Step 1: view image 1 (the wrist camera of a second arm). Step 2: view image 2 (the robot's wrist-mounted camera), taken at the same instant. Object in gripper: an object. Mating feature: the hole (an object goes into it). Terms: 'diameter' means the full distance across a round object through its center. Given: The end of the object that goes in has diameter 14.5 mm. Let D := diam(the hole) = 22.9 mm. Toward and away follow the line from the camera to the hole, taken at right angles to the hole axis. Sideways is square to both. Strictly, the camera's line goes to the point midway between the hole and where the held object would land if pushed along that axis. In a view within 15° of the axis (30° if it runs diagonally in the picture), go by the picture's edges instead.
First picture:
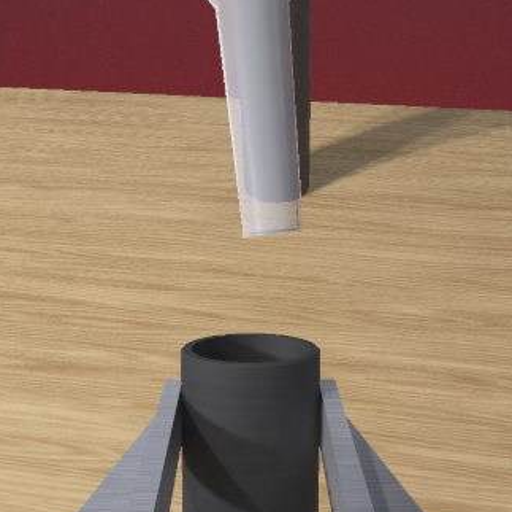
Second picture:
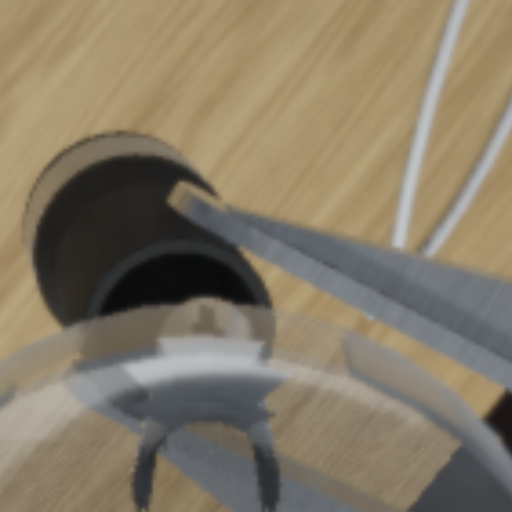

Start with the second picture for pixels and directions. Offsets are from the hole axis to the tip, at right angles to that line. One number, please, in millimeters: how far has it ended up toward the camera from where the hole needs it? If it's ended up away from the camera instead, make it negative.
+4.7 mm
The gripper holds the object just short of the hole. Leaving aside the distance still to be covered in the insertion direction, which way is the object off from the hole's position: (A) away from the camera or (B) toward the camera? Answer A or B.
B
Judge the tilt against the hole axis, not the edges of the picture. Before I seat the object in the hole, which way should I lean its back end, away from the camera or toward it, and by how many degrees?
Away from the camera, by 5 degrees.
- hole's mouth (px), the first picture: (250, 347)
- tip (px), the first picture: (273, 235)
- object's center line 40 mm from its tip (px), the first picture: (254, 33)
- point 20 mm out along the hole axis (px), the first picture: (250, 244)
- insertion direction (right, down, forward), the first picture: [0.00, 1.00, 0.10]
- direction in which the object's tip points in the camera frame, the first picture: [0.09, 0.99, -0.06]
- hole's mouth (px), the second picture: (179, 333)
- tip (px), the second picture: (206, 343)
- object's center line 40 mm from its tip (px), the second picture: (206, 463)
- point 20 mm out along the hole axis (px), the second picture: (205, 380)
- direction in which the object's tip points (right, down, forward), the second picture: [-0.04, -0.23, 0.97]
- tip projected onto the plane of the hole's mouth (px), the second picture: (178, 295)
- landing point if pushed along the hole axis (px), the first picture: (273, 344)
